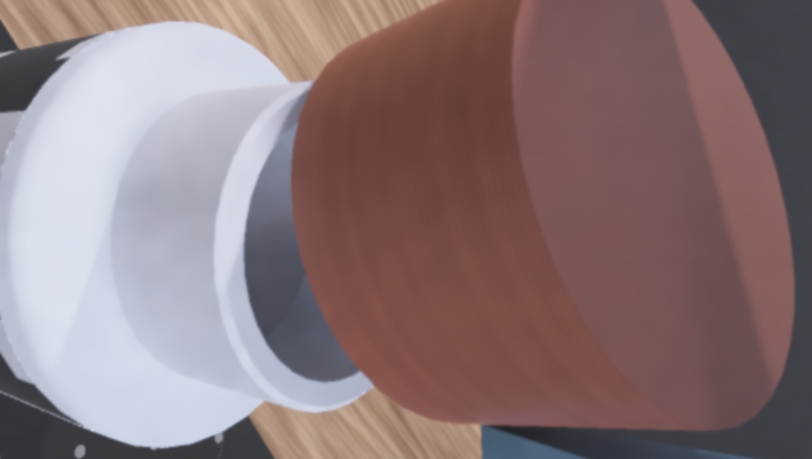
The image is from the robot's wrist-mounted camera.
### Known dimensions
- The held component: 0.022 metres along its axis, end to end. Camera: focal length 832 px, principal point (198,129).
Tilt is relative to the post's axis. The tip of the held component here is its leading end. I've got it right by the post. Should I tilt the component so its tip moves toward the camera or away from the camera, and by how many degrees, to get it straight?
Tip toward the camera, 8°
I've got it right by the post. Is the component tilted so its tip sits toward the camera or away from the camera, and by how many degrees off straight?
Tip away from the camera, 8°
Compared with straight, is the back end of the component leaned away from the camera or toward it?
Toward the camera
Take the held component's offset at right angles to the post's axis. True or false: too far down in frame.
False
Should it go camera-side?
Yes.
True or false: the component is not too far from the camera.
False
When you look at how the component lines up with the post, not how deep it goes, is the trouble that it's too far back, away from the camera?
Yes
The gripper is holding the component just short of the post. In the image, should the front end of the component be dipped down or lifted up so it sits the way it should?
up
